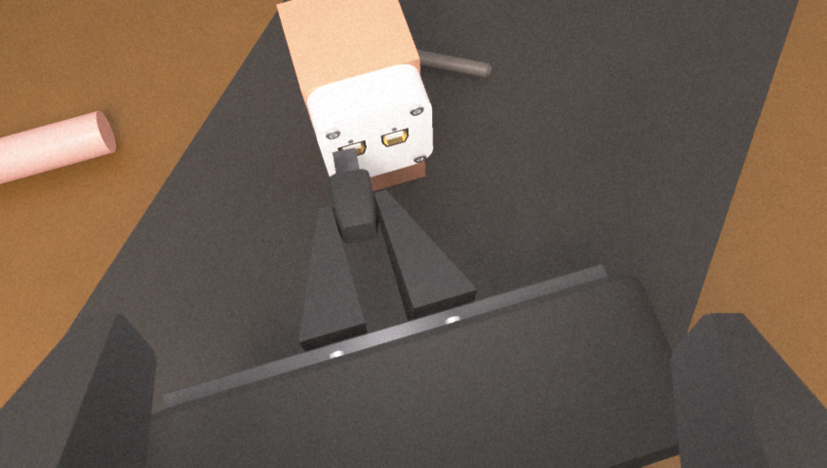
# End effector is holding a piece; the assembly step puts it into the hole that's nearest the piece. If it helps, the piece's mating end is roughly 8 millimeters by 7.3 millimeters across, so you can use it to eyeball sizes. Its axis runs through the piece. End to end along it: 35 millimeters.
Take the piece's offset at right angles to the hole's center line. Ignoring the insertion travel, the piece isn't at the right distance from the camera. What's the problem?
It's too close to the camera.
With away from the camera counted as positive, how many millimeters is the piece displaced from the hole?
-4.0 mm
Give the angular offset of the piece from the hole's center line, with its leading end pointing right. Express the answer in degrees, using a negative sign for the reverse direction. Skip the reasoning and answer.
4.2
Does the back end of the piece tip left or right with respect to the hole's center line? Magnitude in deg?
Left, 4.2°
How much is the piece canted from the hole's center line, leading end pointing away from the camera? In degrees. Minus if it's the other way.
18.5
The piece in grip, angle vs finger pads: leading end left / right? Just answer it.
Right
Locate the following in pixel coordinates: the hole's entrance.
(352, 150)
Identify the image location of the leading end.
(345, 157)
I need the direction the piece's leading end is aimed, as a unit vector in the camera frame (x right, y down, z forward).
[-0.19, -0.74, 0.64]
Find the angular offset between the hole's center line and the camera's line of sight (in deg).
60.6°
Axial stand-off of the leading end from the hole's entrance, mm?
4.0 mm
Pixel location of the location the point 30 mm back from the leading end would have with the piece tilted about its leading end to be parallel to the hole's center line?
(368, 234)
